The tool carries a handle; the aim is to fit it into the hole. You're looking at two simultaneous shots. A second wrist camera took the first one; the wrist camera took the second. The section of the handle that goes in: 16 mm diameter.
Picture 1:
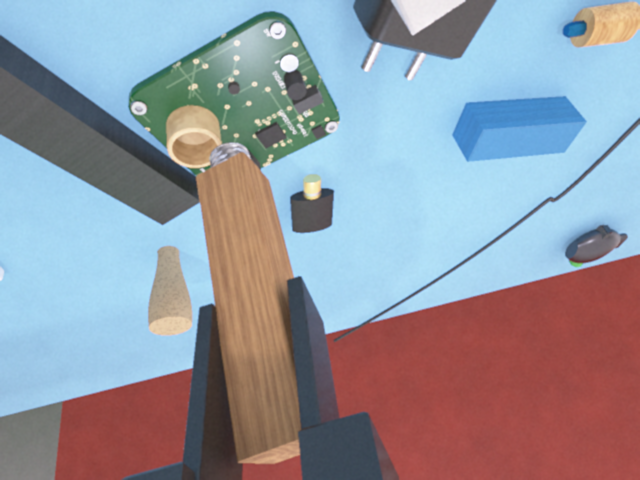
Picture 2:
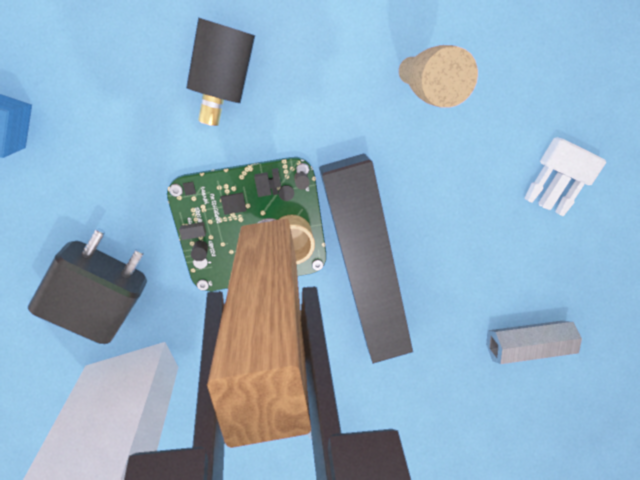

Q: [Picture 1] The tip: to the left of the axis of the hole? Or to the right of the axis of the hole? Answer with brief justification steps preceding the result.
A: Tip at (229,156), hole at (195,149)
Gap along the axis ≈ 2.4 mm
Pushed straight in, it lands at (228,152)
Its miss has a component of 33.0 px to the right
Scale that way ≈ 2.63 px/mm
Offset = 33.0 / 2.63 = 12.5 mm
So: Right
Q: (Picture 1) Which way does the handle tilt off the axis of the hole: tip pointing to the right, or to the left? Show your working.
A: Tip at (229,156)
50 mm back along its center line: (251,262)
If it were straight, that would be at (245,262)
The difference has a component of 6.0 px to the right
At about 3.06 px/mm, that's 6.0 / 3.06 = 2.0 mm
Its rear end leans asin(2.0 / 50) = 2° that way, so its tip points to the left
So: Left
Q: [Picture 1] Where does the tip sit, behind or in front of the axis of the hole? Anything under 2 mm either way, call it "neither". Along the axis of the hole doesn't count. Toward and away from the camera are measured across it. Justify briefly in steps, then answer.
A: Picture 1: tip at (229,156), hole at (195,149)
Picture 2: tip at (269,234), hole at (293,245)
Let g be the gap along the axis, d the offset away from picture 1's camera, and s the offset to the right in picture 1
s ≈ 12.6 mm
In picture 1 it looks 3.2 mm out along the axis: 0.68 g + 0.74 d - 0.04 s = 3.2
In picture 2 it looks -6.6 mm out along the axis: 0.42 g - 0.8 d - 0.43 s = -6.6
Solving: g = 2.4 mm, d = 2.8 mm
So: Behind
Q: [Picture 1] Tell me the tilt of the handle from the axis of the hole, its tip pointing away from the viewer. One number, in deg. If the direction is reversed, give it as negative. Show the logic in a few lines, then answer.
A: Tip at (229,156)
50 mm back along its center line: (251,262)
If it were straight, that would be at (245,262)
The difference has a component of 1.4 px away from the viewer
At about 1.65 px/mm, that's 1.4 / 1.65 = 0.8 mm
Its rear end leans asin(0.8 / 50) = 1° that way, so its tip points toward the viewer
So: -1
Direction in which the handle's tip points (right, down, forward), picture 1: [-0.25, -0.81, 0.54]
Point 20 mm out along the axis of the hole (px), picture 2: (296,264)
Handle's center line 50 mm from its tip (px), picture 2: (267,286)
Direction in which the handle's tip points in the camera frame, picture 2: [-0.08, -0.38, 0.92]
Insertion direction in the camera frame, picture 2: [-0.11, -0.40, 0.91]
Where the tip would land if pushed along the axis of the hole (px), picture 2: (269,232)
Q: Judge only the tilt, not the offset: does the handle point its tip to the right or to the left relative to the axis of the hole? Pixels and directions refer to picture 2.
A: Right
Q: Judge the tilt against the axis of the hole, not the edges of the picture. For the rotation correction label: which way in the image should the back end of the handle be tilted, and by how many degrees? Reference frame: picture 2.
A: Right, 2°
